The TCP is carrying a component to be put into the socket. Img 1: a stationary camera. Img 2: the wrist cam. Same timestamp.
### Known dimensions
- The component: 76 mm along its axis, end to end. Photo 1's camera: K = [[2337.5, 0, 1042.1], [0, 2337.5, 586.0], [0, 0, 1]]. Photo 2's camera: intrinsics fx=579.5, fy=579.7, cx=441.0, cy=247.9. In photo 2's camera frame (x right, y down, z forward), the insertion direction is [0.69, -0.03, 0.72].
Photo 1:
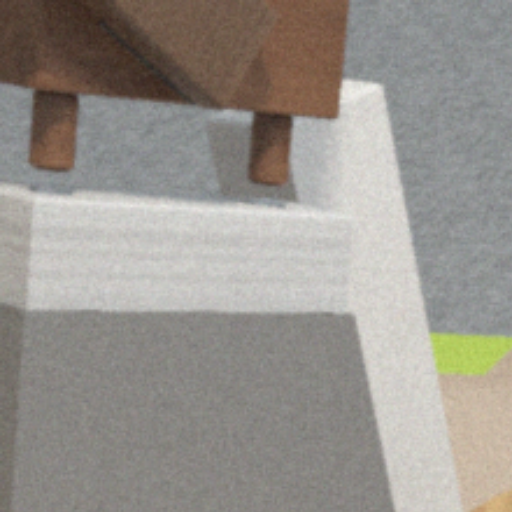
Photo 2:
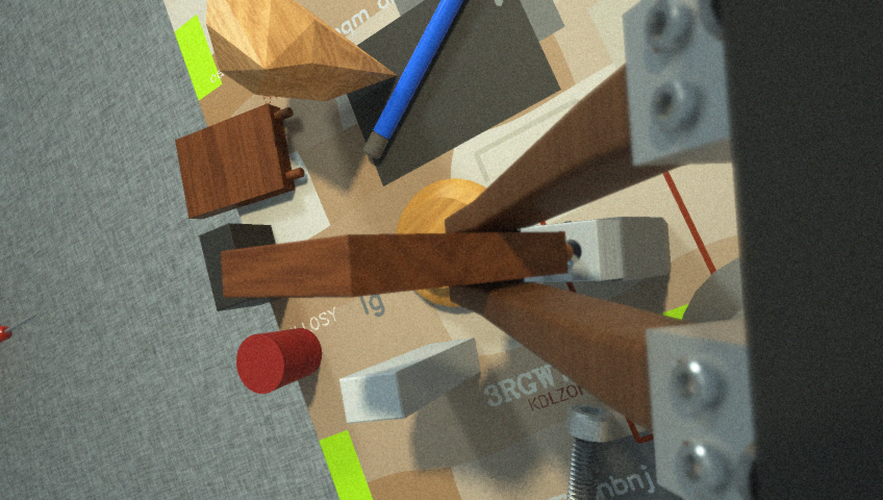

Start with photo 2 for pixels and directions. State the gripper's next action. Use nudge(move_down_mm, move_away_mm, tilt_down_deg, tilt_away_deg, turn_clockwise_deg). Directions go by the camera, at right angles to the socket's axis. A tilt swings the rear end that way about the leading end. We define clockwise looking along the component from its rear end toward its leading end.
nudge(0.0, 0.1, 0, 0, 0)
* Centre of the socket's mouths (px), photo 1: [163, 198]
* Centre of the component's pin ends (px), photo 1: [164, 177]
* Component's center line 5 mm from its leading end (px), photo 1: [167, 137]
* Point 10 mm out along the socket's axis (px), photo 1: [169, 117]
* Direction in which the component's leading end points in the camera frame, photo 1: [-0.15, 0.97, 0.20]
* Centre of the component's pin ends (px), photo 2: [516, 255]
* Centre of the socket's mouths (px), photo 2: [521, 255]
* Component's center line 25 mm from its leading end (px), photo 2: [456, 259]
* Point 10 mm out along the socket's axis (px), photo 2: [499, 256]
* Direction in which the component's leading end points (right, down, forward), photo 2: [0.69, -0.03, 0.72]
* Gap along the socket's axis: 2.6 mm
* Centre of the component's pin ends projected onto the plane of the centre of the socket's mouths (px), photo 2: [521, 255]
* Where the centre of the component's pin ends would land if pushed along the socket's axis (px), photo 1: [162, 198]
